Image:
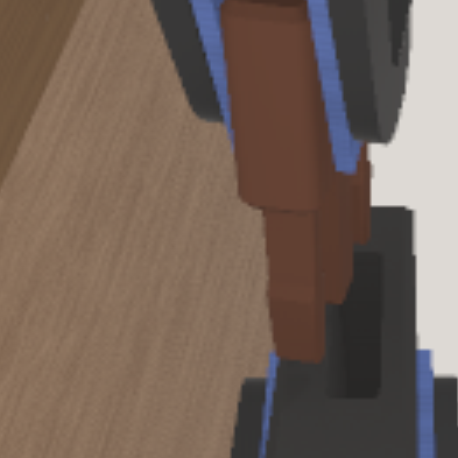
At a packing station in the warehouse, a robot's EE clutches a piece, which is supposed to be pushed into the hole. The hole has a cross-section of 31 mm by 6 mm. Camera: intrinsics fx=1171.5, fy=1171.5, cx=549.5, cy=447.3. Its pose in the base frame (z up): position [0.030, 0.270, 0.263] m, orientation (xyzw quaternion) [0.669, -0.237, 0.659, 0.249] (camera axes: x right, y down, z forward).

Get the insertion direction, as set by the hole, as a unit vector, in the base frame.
[0.00, -1.00, -0.04]
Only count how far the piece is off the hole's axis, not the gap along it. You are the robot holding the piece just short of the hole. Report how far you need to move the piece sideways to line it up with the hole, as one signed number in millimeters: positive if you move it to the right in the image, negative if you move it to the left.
+3.4 mm
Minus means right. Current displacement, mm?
3.4 mm
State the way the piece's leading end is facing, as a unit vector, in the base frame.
[0.05, -1.00, -0.08]
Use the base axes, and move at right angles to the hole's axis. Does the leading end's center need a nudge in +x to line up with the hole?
No
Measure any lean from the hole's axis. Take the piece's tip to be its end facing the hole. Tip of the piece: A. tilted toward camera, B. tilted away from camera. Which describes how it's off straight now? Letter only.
B
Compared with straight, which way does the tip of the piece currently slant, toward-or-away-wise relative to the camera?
Away from the camera
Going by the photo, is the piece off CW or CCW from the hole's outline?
It's off 11° CW.
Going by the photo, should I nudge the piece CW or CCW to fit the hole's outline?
Nudge it 11° CCW.
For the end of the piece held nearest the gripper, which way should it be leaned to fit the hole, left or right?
left
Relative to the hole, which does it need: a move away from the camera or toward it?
toward
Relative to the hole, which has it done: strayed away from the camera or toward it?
away
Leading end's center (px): (326, 290)
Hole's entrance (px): (356, 319)
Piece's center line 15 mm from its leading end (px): (320, 179)
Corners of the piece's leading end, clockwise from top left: (331, 226), (371, 231), (320, 363), (273, 357)
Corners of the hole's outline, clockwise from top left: (337, 252), (383, 252), (379, 398), (325, 399)
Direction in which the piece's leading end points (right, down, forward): [-0.09, 0.73, 0.68]
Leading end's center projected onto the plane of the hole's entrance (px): (327, 310)
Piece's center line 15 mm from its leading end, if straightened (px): (317, 175)
